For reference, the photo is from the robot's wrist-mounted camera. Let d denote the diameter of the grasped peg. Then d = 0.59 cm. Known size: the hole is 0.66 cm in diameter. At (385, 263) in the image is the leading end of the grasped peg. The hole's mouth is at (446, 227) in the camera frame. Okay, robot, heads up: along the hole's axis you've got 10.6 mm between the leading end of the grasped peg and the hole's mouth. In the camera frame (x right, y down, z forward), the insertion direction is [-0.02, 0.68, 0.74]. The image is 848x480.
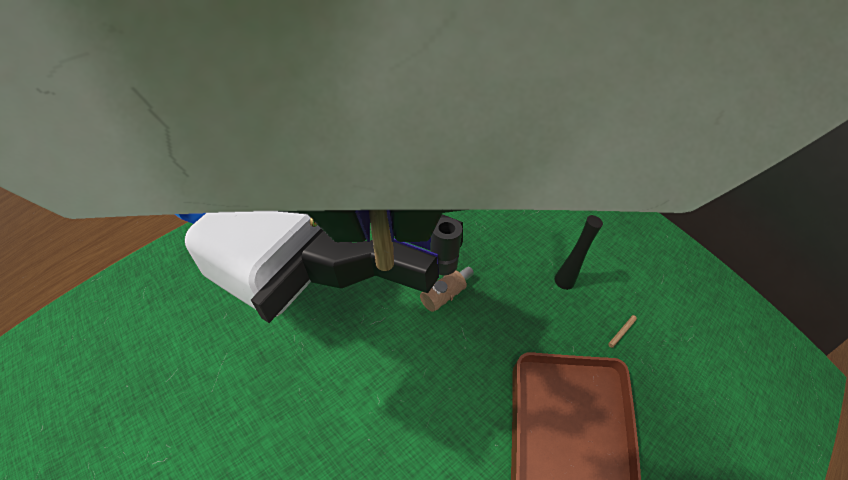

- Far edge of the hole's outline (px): (446, 222)
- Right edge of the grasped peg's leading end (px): (392, 263)
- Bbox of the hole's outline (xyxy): [438, 222, 455, 234]
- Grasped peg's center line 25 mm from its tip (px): (380, 220)
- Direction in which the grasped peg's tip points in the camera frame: [-0.03, 0.51, 0.86]
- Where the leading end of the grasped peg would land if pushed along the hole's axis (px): (386, 283)
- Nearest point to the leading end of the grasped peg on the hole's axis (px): (448, 207)
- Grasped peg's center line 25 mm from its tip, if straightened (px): (381, 206)

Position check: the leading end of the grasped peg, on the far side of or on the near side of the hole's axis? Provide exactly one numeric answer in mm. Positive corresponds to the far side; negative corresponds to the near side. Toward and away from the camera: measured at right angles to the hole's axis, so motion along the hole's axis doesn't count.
-27

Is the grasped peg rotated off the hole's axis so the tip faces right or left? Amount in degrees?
Left, 1°

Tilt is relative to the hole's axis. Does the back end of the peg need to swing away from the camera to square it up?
Yes

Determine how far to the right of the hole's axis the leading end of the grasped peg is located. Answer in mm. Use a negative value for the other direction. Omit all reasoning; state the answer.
-22
